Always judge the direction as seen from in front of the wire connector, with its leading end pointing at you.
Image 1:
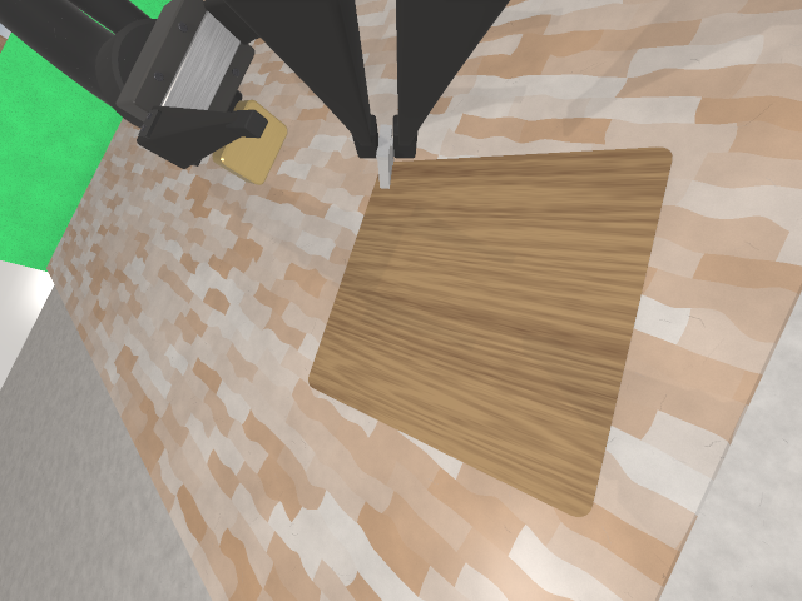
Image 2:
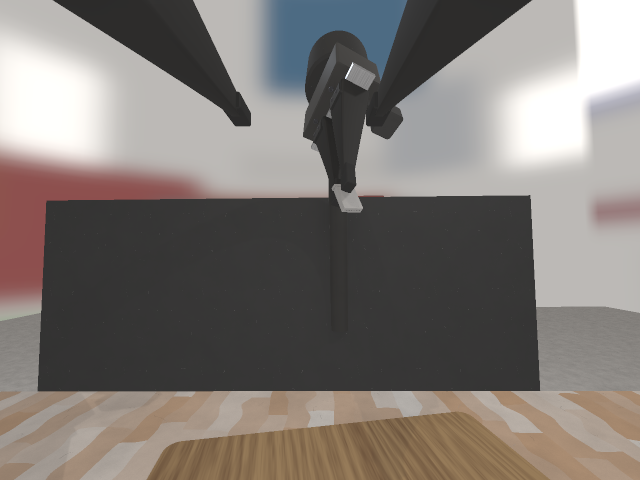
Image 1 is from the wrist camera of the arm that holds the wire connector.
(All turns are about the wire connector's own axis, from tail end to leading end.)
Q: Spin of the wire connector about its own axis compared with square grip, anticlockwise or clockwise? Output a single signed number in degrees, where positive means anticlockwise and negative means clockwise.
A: 5
